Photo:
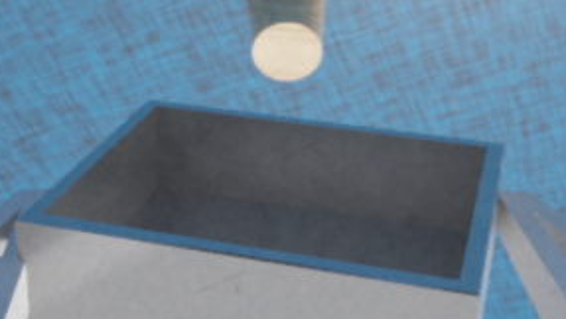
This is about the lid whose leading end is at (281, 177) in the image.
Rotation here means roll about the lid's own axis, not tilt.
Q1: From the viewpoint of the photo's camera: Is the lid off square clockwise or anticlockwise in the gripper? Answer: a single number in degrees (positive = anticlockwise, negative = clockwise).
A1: -18
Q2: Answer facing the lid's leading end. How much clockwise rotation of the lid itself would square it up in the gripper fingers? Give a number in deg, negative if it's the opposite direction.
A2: -18
